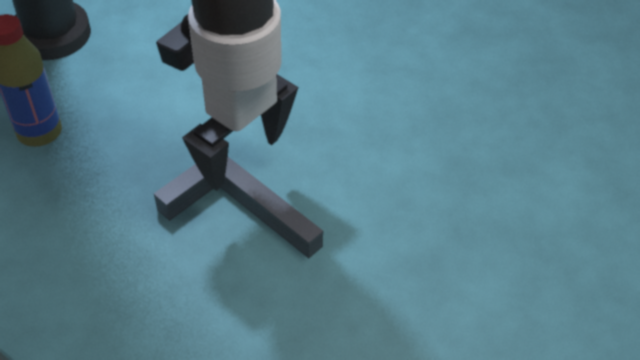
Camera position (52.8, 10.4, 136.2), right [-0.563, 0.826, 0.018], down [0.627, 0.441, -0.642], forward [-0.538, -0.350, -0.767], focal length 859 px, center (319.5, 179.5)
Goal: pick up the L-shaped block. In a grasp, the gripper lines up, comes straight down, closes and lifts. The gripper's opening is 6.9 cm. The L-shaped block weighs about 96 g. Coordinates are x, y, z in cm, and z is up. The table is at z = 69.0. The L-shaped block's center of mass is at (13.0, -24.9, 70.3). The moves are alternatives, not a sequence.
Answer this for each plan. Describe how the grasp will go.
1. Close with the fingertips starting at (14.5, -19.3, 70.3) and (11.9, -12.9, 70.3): It slips out as the fingers close.
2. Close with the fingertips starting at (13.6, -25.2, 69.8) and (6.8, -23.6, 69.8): It's held firmly, and lifts cleanly.
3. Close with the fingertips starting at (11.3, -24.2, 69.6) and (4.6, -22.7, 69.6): A finger hits the L-shaped block on the way in.
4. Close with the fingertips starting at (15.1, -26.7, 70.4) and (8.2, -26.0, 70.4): It's held firmly, and lifts cleanly.
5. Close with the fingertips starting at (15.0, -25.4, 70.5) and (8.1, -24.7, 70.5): It's held firmly, and lifts cleanly.
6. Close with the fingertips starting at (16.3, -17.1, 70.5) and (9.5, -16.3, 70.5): It's held firmly, and lifts cleanly.
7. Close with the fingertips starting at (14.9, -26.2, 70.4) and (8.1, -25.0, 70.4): It's held firmly, and lifts cleanly.
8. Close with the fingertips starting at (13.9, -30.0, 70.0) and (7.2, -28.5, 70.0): A finger hits the L-shaped block on the way in.
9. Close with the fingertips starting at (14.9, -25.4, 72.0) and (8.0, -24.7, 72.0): The fingers miss it, and close on air.
